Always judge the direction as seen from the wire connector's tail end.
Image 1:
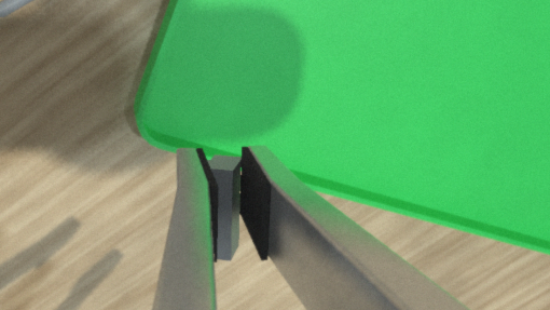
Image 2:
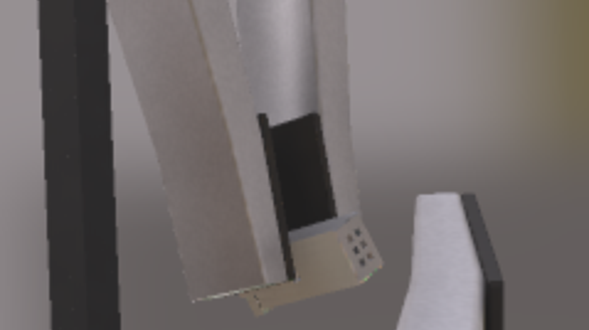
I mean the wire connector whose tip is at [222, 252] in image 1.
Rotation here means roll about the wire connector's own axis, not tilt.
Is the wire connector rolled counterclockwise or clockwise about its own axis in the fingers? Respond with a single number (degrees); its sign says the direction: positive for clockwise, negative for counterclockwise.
+23

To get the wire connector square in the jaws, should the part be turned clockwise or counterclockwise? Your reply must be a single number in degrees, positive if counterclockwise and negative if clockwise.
+23
